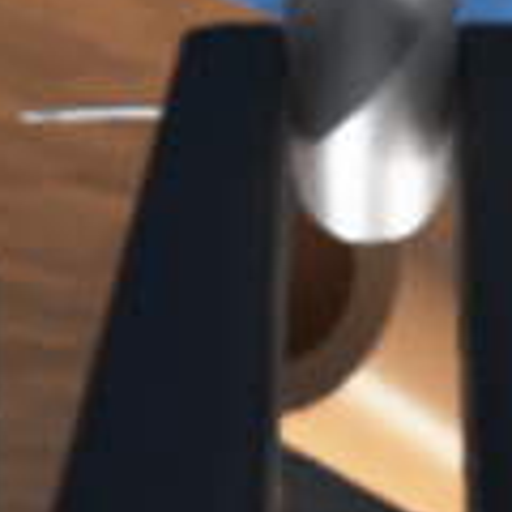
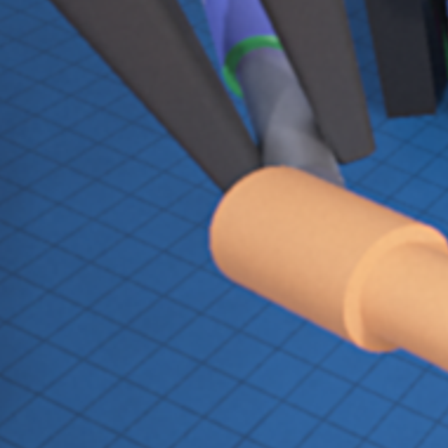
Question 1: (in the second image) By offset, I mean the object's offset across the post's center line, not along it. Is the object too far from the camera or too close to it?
Too close to the camera, by 2.9 mm.

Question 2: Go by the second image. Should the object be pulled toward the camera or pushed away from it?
pushed

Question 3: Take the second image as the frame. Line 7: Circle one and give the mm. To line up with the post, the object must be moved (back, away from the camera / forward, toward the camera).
Back, away from the camera, 2.9 mm

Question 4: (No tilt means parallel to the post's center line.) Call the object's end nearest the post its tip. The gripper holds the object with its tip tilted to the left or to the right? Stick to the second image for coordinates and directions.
The tip is tilted to the left.

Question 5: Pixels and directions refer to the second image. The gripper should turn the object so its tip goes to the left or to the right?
So the tip goes to the right.

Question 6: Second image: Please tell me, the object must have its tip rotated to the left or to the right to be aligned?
To the right.

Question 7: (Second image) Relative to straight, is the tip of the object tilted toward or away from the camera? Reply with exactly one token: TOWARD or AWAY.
AWAY

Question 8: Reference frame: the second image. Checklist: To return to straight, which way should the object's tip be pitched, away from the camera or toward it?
The tip should be pitched 5.9° toward the camera.

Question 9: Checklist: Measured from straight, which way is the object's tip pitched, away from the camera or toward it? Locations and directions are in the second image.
The tip is pitched 5.9° away from the camera.

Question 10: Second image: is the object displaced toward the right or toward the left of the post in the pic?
toward the left

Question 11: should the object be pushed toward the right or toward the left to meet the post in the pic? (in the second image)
toward the right
